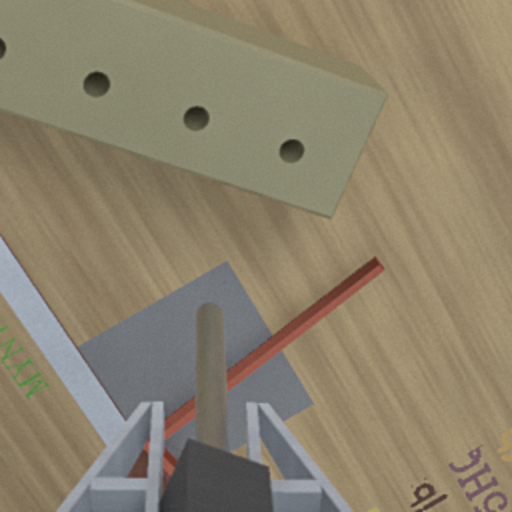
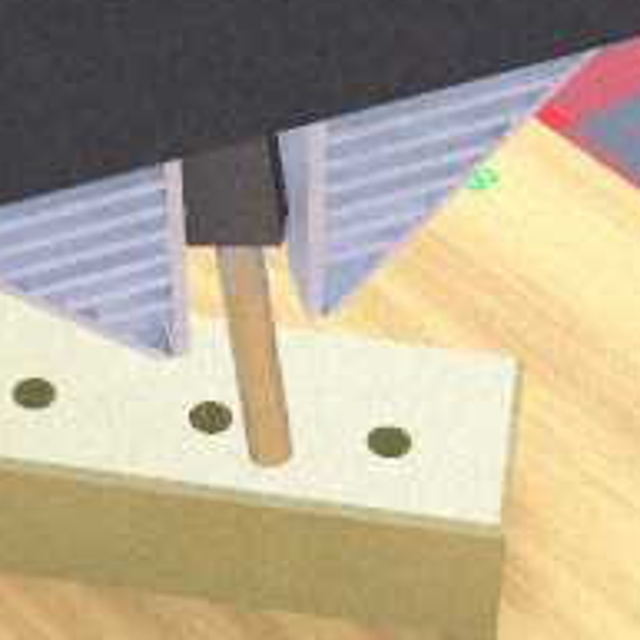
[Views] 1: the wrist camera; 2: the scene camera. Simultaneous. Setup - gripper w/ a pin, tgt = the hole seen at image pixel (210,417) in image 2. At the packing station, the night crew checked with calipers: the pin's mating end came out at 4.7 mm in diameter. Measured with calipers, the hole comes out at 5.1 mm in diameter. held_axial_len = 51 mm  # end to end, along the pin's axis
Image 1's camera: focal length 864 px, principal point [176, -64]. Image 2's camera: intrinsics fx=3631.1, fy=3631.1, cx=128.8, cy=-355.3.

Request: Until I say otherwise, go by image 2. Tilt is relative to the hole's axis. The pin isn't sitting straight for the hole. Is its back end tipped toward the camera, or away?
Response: Toward
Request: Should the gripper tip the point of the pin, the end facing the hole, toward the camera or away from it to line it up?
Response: Toward the camera
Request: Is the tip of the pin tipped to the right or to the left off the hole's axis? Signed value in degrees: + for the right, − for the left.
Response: 8.3
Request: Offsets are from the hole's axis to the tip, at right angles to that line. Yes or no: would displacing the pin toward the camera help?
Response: No
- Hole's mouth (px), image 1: [196, 118]
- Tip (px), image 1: [210, 314]
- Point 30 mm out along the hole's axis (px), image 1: [224, 193]
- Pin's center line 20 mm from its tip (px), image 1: [211, 399]
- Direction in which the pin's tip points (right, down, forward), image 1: [0.03, -0.20, 0.98]
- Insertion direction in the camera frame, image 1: [-0.13, -0.18, 0.97]
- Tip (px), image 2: [270, 450]
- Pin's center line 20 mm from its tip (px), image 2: [249, 316]
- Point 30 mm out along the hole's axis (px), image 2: [219, 218]
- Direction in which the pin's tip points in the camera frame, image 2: [0.13, 0.80, 0.58]
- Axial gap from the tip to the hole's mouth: 21.7 mm
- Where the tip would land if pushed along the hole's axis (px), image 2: [262, 595]
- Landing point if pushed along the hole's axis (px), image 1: [191, 246]
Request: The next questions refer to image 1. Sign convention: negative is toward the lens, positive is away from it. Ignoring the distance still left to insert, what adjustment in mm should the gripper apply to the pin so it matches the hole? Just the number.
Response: -25.2
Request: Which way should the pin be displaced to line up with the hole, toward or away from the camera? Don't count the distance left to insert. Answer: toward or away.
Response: toward
